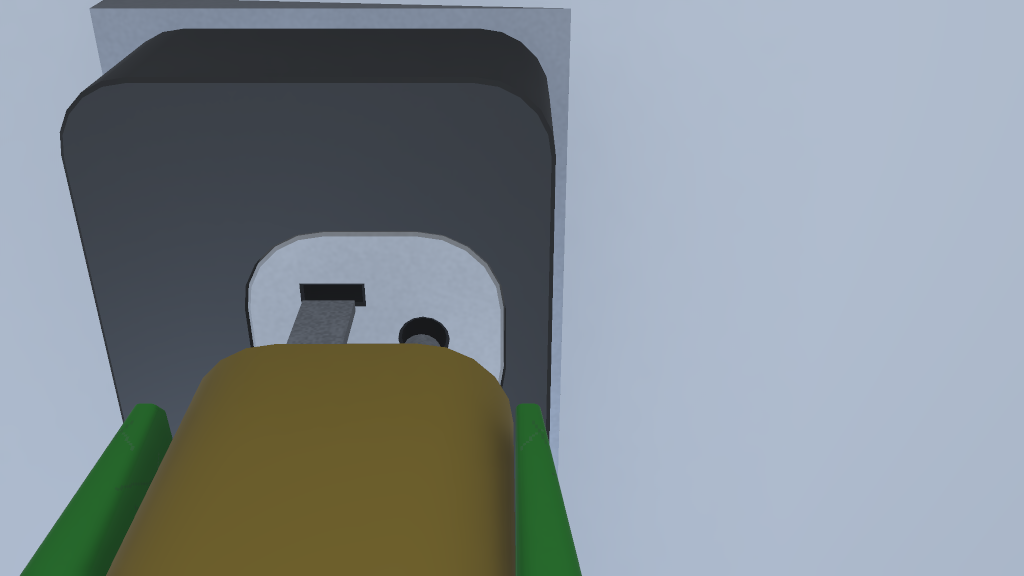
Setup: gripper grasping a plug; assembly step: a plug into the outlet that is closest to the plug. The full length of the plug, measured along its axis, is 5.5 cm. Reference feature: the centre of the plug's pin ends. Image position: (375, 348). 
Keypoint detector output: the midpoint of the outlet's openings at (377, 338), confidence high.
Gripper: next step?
It's lined up and straight, so push it straight in.
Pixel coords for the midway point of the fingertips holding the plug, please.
(346, 454)
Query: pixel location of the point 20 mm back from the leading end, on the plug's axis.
(353, 446)
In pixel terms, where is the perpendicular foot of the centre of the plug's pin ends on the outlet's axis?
(375, 348)
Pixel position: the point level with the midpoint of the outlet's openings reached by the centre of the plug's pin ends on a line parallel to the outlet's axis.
(377, 339)
